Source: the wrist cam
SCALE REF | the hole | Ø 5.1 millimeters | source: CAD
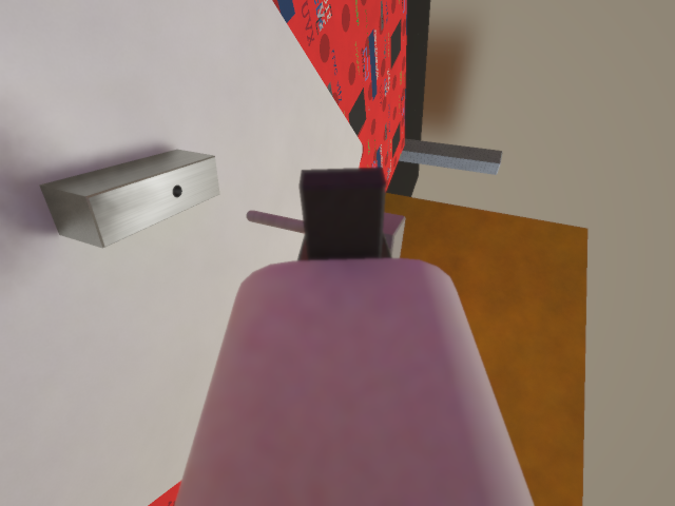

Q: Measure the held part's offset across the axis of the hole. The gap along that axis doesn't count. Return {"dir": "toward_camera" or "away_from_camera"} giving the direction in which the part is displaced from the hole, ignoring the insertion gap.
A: {"dir": "away_from_camera"}

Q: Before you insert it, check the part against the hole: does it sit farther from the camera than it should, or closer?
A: Farther

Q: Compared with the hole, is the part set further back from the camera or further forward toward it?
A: Further back

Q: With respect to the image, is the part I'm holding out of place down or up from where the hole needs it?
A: down

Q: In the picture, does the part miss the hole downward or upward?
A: It misses downward in the picture.

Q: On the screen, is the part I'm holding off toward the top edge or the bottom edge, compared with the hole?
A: bottom
